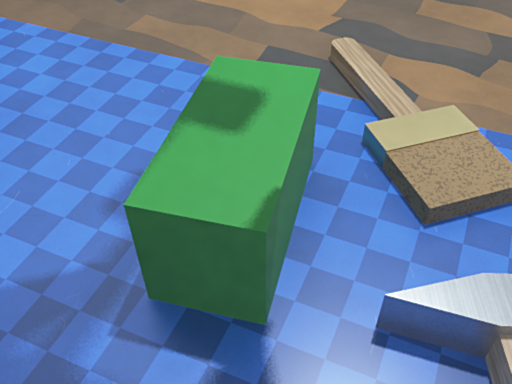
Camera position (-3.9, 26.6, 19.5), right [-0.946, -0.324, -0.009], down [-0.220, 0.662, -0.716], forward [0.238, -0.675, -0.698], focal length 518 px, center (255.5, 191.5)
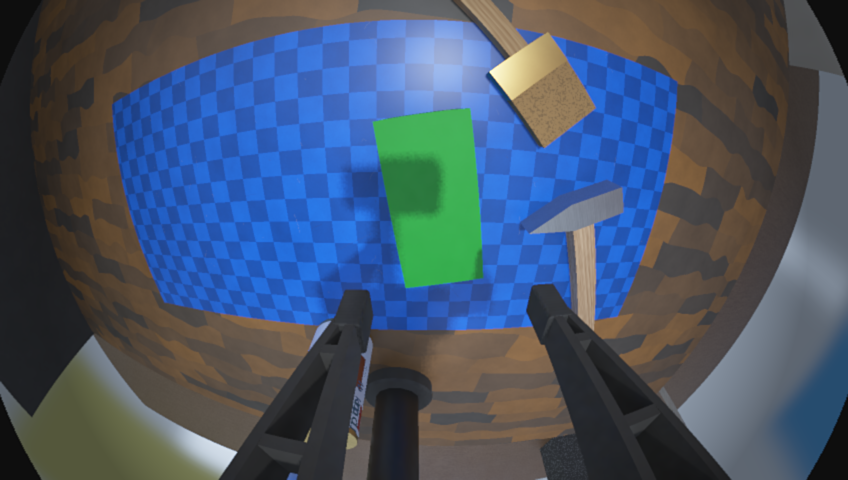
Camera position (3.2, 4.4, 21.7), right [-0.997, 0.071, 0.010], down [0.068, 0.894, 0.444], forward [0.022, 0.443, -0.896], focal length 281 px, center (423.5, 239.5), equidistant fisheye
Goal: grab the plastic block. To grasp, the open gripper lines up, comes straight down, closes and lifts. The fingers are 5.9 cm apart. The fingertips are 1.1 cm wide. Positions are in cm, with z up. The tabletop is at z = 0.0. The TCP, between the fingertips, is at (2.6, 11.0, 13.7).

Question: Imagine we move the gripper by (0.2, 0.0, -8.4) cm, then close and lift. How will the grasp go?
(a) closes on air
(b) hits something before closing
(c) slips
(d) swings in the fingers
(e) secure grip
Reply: e
